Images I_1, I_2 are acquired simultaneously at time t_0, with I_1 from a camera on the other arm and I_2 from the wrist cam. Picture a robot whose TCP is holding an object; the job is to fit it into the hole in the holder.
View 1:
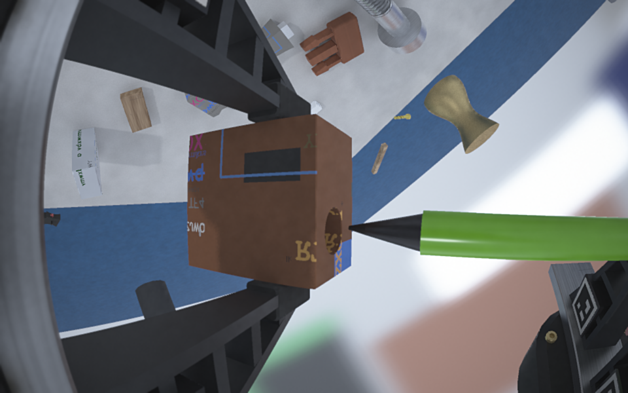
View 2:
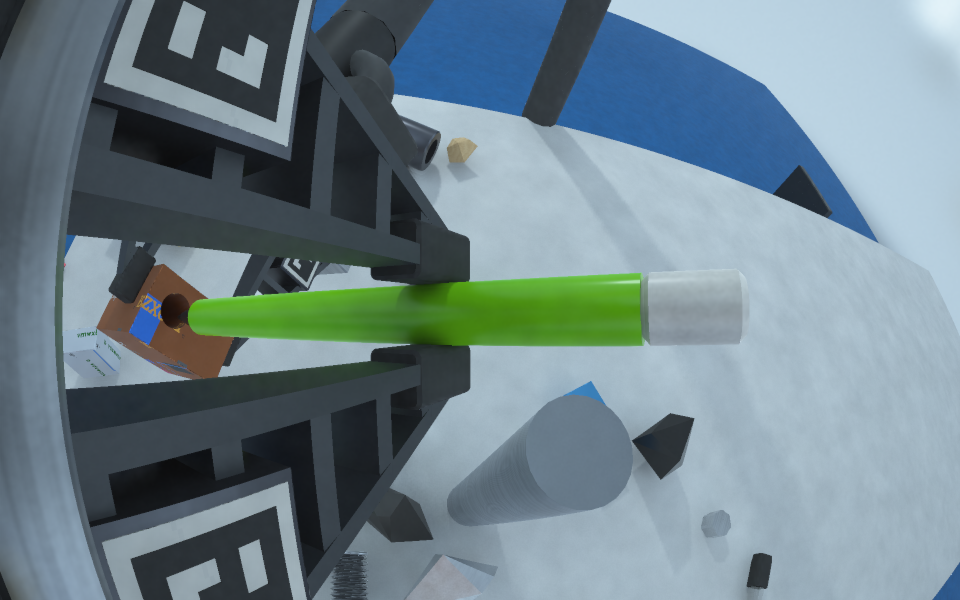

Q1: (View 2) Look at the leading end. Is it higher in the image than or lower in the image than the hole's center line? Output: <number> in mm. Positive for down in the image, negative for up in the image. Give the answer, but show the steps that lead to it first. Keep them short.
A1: Leading end at (178, 317), hole at (175, 310)
Gap along the axis ≈ 2.8 mm
Pushed straight in, it lands at (174, 317)
Its miss has a component of 6.4 px down in the image
Scale that way ≈ 3.46 px/mm
Offset = 6.4 / 3.46 = 1.8 mm
=> 1.8
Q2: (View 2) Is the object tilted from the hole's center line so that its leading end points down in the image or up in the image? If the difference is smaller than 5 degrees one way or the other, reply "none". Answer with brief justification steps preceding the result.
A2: Leading end at (178, 317)
50 mm back along its center line: (279, 316)
If it were straight, that would be at (285, 319)
The difference has a component of 3.1 px up in the image
At about 4.92 px/mm, that's 3.1 / 4.92 = 0.6 mm
Its rear end leans asin(0.6 / 50) = 1° that way, so its leading end points down in the image
=> none
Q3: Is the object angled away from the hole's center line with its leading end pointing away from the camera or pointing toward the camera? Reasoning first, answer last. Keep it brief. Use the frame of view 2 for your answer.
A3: If it were straight, the object would be seen about 27° from end-on
It's seen about 25° from end-on
Its rear end leans 27 - 25 = 2° toward the camera, so its leading end points away from the camera
=> Away
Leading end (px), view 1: (349, 227)
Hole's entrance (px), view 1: (334, 231)
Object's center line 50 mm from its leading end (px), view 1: (573, 238)
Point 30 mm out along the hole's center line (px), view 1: (477, 234)
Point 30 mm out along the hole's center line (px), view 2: (227, 310)
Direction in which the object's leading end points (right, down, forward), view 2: [-0.90, 0.03, 0.44]
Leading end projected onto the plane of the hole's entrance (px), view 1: (336, 227)
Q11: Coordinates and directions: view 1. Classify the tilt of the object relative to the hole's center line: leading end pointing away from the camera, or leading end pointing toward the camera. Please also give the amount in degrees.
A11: Toward, 1 degree
